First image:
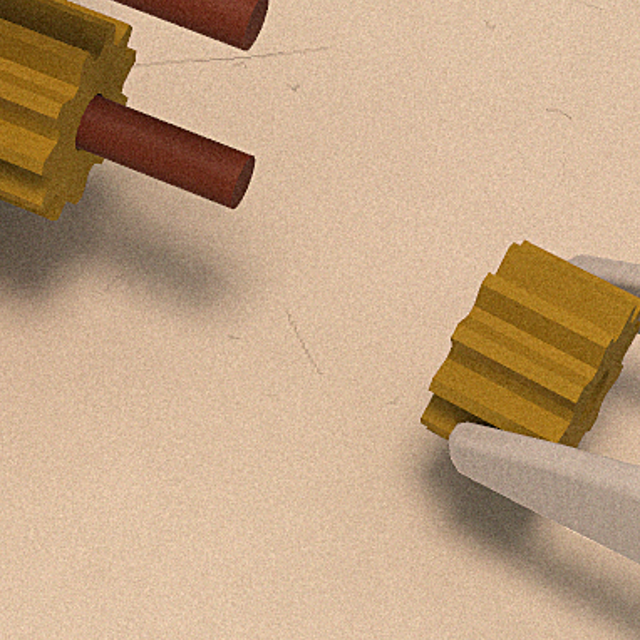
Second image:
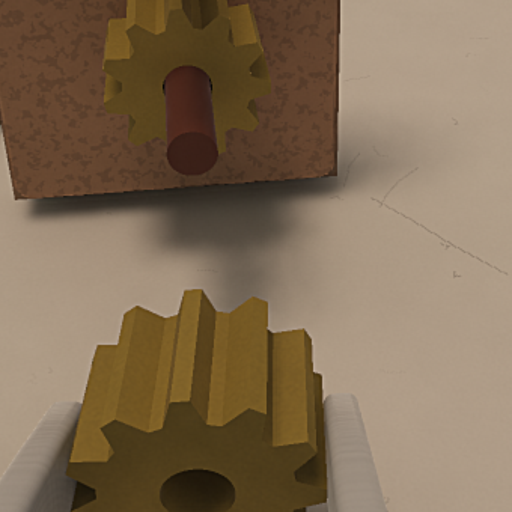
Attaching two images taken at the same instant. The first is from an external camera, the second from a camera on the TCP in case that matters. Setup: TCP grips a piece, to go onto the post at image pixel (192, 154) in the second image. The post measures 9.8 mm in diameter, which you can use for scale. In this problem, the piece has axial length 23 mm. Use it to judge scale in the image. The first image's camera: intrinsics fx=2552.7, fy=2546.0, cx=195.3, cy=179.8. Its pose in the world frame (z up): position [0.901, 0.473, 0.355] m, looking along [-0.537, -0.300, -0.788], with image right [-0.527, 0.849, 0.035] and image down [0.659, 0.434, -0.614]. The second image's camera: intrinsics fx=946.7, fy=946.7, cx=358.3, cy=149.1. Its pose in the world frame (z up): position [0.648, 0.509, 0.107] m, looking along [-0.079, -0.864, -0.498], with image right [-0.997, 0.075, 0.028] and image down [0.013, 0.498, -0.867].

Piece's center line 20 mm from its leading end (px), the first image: [578, 389]
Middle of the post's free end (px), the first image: [243, 182]
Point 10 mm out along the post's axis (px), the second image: [194, 181]
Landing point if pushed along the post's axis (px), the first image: [238, 239]
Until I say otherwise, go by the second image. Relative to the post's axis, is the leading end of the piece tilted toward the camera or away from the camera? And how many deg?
Toward, 1°
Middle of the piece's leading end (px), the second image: [208, 377]
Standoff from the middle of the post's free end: 44 mm
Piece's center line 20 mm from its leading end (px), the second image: [199, 478]
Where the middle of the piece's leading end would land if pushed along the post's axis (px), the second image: [196, 223]
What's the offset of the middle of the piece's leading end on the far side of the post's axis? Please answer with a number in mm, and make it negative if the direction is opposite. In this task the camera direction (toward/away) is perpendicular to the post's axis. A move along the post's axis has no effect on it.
16
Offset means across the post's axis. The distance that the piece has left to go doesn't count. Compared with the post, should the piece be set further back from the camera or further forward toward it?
Further forward
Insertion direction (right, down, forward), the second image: [-0.19, -0.49, 0.85]
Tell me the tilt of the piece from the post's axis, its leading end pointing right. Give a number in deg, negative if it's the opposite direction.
6
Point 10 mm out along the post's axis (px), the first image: [297, 203]
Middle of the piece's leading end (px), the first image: [473, 334]
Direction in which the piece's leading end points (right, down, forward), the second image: [-0.07, -0.51, 0.86]
